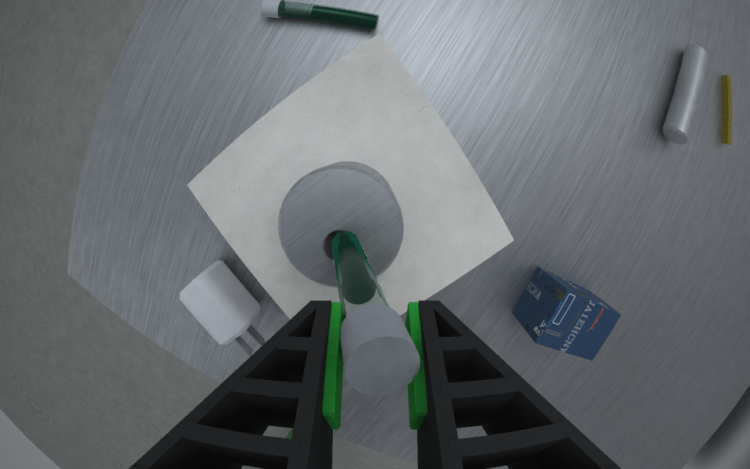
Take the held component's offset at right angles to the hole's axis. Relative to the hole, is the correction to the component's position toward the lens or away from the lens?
Away from the lens
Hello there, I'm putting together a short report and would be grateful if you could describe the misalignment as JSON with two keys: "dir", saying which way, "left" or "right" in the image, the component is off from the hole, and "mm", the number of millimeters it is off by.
{"dir": "right", "mm": 1.8}
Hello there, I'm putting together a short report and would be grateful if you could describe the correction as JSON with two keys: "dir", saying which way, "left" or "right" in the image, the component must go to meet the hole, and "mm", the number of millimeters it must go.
{"dir": "left", "mm": 1.8}
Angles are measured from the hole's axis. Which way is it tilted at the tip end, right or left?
left
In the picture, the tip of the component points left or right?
left
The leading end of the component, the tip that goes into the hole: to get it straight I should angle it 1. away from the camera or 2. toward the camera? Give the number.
2
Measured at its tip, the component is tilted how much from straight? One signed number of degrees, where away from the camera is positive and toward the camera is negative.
+3°
